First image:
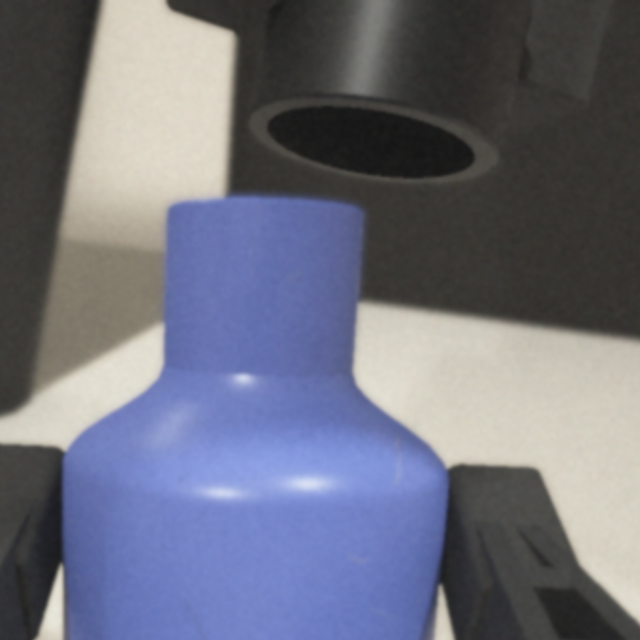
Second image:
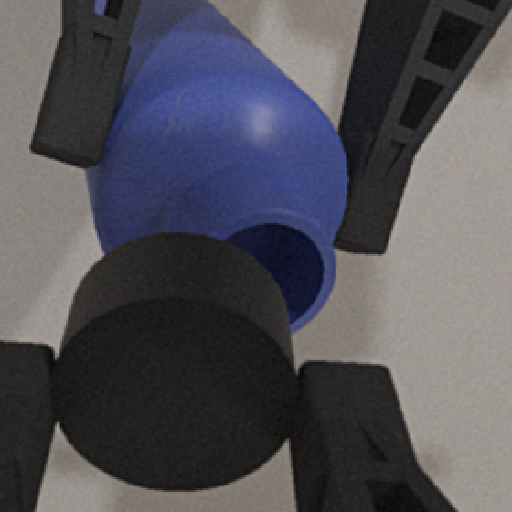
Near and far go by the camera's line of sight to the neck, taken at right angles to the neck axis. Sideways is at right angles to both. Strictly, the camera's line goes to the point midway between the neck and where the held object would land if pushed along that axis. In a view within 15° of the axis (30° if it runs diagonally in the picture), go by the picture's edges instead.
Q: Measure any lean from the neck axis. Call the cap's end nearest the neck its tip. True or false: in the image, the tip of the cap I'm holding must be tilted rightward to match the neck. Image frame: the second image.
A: False
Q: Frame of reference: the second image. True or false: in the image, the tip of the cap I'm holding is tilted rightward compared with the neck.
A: True
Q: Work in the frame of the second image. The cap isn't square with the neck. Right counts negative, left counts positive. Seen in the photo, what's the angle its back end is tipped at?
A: 11.0°
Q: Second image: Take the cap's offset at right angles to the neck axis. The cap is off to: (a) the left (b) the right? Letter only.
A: a
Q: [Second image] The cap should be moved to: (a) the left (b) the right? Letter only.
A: b
